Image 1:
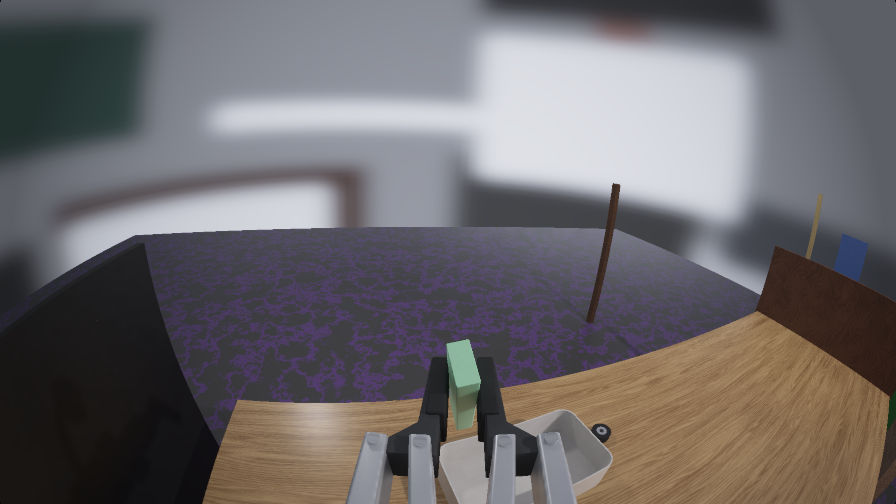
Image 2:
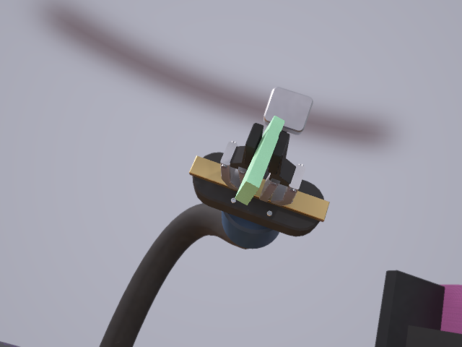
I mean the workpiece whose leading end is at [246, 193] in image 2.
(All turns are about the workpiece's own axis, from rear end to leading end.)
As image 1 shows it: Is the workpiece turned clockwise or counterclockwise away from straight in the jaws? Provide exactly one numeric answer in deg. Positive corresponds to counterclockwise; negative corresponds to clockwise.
13

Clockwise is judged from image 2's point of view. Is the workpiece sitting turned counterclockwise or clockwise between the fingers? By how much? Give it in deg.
Clockwise, 13°

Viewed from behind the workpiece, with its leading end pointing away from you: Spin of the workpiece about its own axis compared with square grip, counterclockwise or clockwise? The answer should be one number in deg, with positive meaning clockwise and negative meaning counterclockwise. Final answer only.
-13

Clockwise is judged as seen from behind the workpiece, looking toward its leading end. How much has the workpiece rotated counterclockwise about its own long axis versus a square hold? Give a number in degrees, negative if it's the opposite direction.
13
